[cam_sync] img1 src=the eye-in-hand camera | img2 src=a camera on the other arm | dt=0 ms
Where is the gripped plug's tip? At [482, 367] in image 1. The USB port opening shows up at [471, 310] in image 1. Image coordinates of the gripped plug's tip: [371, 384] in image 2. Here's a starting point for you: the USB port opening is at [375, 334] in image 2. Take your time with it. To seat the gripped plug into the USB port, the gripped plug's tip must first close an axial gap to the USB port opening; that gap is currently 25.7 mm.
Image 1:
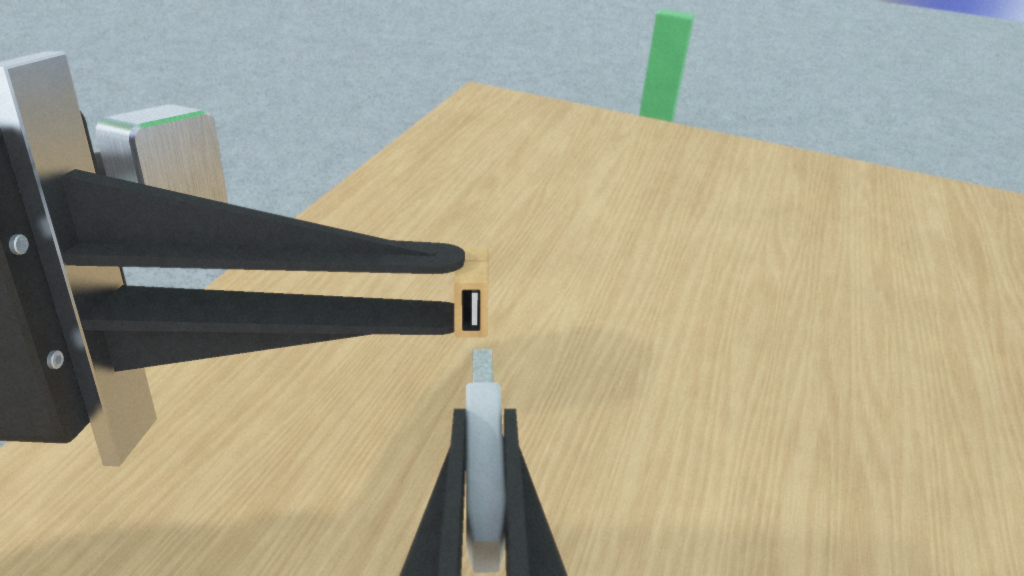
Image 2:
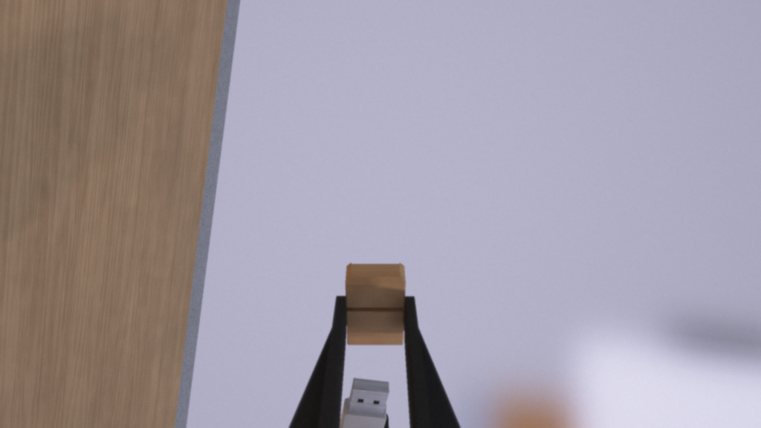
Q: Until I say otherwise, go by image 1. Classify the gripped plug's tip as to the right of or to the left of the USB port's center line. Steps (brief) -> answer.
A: Tip at [482, 367], USB port at [471, 310]
Gap along the axis ≈ 25.7 mm
Pushed straight in, it lands at [482, 314]
Its miss has a component of 11.8 px right
Scale that way ≈ 3.78 px/mm
Offset = 11.8 / 3.78 = 3.1 mm
So: right

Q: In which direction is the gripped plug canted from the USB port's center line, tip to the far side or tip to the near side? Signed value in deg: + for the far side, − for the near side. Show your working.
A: Tip at [482, 367]
30 mm back along its center line: [484, 471]
If it were straight, that would be at [480, 452]
The difference has a component of 19.6 px to the far side
At about 3.98 px/mm, that's 19.6 / 3.98 = 4.9 mm
Its rear end leans asin(4.9 / 30) = 9° that way, so its tip points to the near side
So: -9

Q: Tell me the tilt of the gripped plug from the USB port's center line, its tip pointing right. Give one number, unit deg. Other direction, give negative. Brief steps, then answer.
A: Tip at [482, 367]
30 mm back along its center line: [484, 471]
If it were straight, that would be at [480, 452]
The difference has a component of 4.5 px right
At about 5.09 px/mm, that's 4.5 / 5.09 = 0.9 mm
Its rear end leans asin(0.9 / 30) = 2° that way, so its tip points left
So: -2

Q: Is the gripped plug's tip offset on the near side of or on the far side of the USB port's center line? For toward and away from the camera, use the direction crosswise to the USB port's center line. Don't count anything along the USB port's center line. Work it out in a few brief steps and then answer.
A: Image 1: tip at [482, 367], USB port at [471, 310]
Image 2: tip at [371, 384], USB port at [375, 334]
Let g be the gap along the axis, d the offset away from image 1's camera, and s the offset to the right in image 1
s ≈ 3.1 mm
In image 1 it looks 13.2 mm out along the axis: 0.48 g + 0.88 d - 0.02 s = 13.2
In image 2 it looks 16.2 mm out along the axis: 0.72 g + 0.02 d - 0.7 s = 16.2
Solving: g = 25.5 mm, d = 1.2 mm
So: far side
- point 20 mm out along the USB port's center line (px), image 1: [469, 350]
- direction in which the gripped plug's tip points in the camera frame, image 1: [-0.05, -0.59, 0.80]
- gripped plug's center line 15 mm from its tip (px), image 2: [364, 413]
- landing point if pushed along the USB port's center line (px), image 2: [371, 327]
